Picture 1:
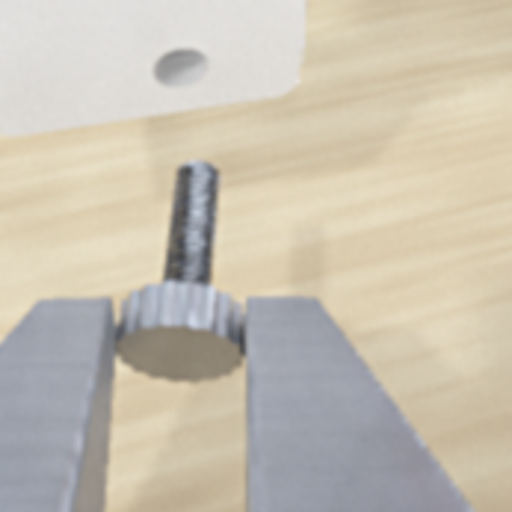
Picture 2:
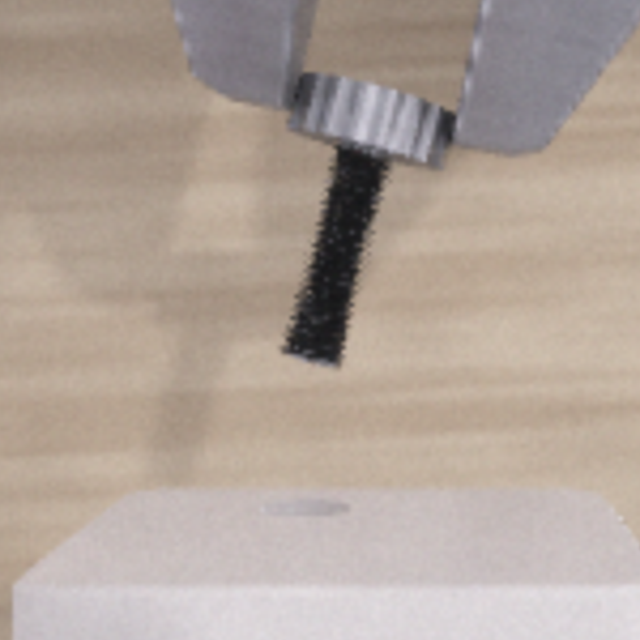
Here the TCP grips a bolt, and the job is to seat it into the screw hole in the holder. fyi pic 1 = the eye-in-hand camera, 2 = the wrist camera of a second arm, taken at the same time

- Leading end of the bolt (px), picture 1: (198, 172)
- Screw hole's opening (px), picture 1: (181, 68)
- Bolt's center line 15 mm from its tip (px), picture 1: (185, 302)
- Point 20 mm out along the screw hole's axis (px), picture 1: (213, 221)
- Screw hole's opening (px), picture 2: (305, 508)
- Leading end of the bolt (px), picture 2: (310, 360)
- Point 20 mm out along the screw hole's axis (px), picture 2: (304, 220)
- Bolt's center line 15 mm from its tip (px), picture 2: (361, 164)
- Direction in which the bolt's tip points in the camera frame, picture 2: [-0.25, 0.97, 0.03]
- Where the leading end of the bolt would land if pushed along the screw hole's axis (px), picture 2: (311, 491)
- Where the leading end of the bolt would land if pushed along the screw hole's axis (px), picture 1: (184, 104)

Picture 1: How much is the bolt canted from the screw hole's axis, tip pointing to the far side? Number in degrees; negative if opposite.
1.6

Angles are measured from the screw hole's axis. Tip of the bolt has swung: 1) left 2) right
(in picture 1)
2

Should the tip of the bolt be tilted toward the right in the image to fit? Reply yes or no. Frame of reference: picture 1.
no

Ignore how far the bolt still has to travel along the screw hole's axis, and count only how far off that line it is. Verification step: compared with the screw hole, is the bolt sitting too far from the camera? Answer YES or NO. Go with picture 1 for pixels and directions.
YES

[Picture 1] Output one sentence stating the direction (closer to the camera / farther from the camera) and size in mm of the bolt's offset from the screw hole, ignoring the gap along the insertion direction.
The bolt is 6 mm farther from the camera.
